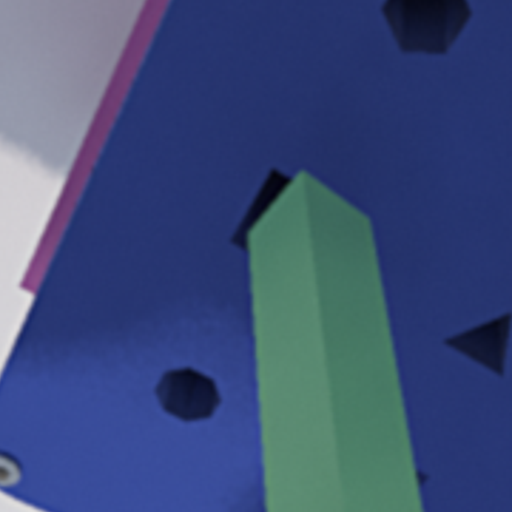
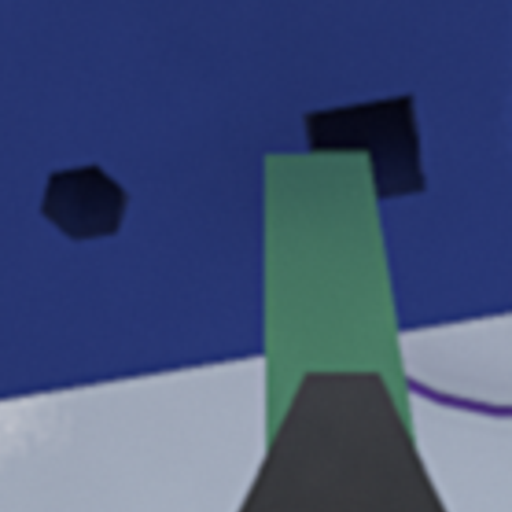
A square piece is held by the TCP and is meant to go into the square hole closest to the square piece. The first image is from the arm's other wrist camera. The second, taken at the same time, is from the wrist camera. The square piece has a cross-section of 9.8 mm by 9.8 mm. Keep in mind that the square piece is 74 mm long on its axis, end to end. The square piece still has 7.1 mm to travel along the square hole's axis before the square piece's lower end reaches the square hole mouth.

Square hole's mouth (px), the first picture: (291,229)
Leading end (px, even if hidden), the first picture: (308,223)
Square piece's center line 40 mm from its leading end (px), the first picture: (339,473)
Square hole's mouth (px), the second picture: (365,153)
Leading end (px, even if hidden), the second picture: (317,200)
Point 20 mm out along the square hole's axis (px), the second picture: (383,264)
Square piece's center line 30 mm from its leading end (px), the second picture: (328,340)
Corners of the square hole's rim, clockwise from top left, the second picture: (301,113), (413,93), (426,191), (320,210)
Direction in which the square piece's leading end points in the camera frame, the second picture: [-0.04, -0.56, 0.83]
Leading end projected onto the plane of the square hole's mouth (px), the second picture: (313,163)
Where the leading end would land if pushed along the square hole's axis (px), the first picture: (313,193)
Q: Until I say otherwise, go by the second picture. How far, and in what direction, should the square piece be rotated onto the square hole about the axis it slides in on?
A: 9.1 degrees counterclockwise
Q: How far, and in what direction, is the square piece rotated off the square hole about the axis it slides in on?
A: 9.1 degrees clockwise
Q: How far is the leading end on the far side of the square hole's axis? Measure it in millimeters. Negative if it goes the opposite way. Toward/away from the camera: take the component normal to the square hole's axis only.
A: 0.2
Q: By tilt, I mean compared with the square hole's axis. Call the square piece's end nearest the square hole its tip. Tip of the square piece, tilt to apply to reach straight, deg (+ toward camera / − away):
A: 9.7°
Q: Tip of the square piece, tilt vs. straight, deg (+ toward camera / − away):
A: -9.7°
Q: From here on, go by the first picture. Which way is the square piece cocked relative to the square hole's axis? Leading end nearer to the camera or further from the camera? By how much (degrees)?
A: Nearer, 3.7°
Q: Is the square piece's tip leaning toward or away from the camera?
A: It's leaning toward the camera.
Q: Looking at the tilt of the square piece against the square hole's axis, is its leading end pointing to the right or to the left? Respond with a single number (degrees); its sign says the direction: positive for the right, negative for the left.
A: -8.9
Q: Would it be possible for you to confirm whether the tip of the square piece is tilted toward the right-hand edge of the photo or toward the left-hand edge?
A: It is tilted toward the left-hand edge.
